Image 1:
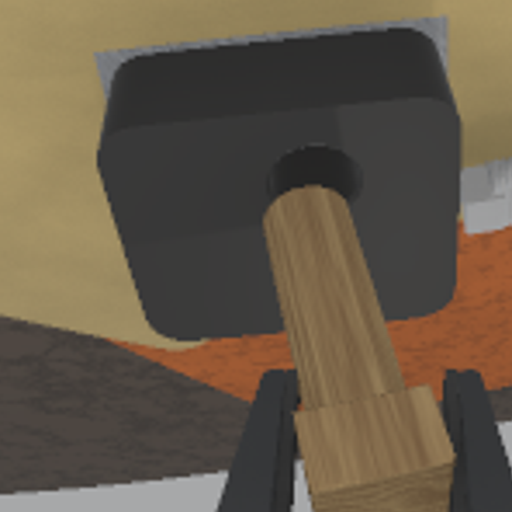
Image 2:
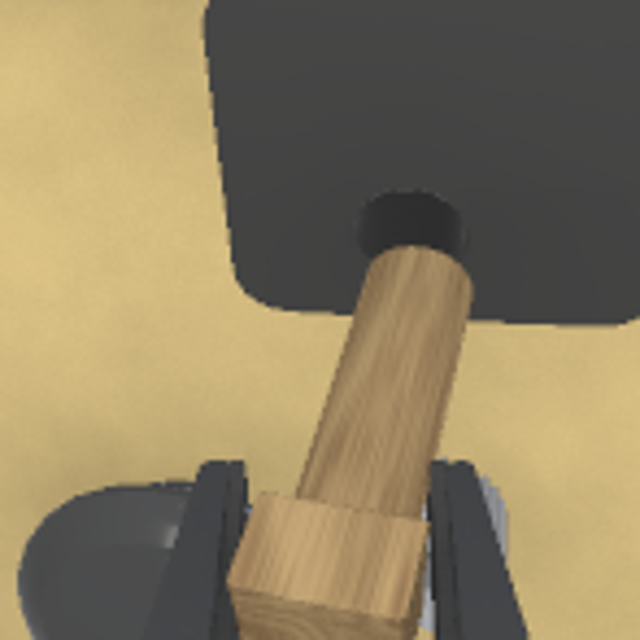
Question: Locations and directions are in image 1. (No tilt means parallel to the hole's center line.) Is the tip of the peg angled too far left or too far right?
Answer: Too far left
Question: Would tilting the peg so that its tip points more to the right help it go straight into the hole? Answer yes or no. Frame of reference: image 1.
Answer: yes
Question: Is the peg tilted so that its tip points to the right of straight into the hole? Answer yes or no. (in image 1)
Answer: no
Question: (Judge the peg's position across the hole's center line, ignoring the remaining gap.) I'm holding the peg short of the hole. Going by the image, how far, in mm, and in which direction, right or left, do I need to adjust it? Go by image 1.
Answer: 2.4 mm, right
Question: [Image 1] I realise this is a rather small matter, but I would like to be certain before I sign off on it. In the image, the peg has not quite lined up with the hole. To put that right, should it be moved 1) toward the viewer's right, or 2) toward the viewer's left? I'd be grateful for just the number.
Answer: 1
